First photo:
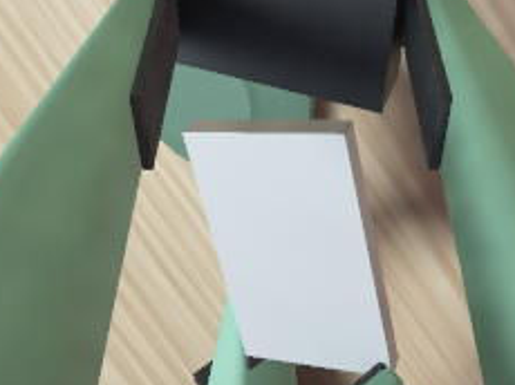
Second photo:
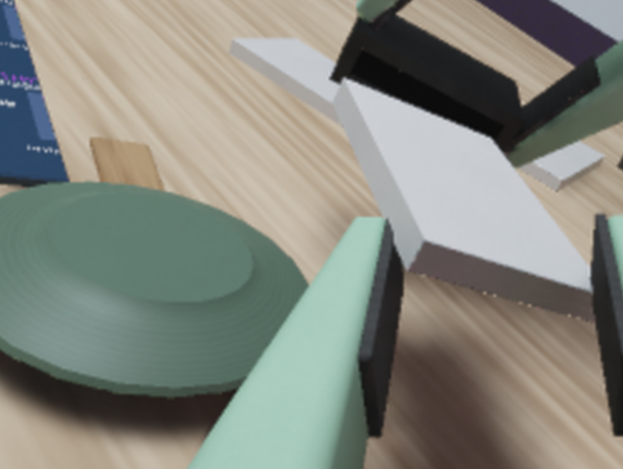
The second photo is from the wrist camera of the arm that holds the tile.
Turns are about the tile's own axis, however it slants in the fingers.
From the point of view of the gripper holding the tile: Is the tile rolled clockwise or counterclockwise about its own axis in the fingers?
clockwise
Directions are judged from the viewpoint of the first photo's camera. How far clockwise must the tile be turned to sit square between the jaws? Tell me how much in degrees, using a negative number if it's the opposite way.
31
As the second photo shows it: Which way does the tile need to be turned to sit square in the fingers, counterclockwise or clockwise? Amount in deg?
counterclockwise, 31 degrees
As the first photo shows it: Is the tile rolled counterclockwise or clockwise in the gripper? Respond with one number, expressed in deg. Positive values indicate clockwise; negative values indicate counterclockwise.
-31
